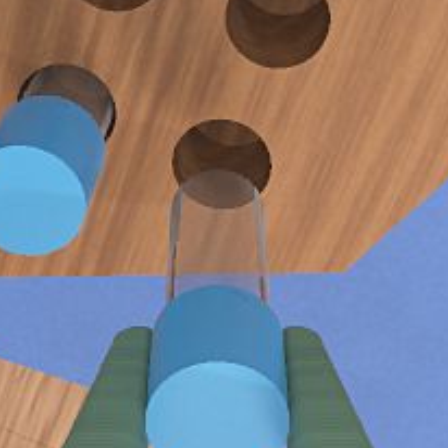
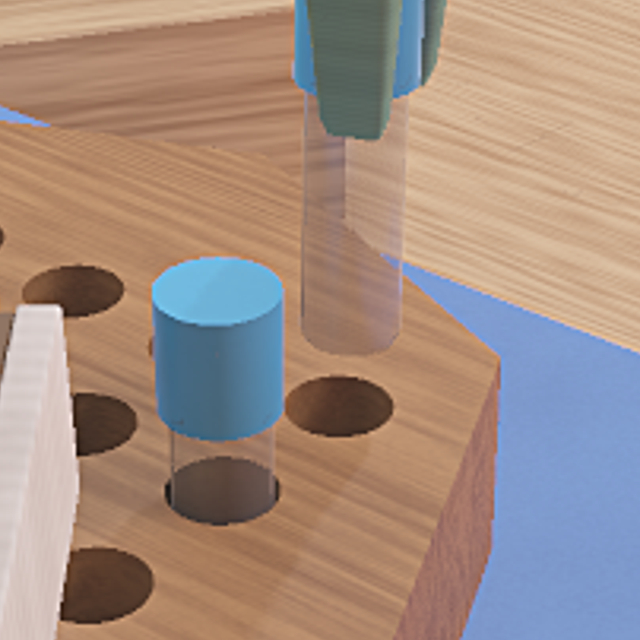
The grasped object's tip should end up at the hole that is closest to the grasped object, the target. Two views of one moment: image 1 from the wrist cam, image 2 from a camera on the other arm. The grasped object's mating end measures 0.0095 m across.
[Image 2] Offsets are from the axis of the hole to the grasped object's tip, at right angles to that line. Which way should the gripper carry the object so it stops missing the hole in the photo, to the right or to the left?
It should carry it to the left.

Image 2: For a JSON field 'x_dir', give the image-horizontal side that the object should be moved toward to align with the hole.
left

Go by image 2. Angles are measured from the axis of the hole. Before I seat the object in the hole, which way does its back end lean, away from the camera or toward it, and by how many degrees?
Away from the camera, by 4.8 degrees.

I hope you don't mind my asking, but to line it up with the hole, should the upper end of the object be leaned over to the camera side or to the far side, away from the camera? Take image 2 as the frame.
Camera side
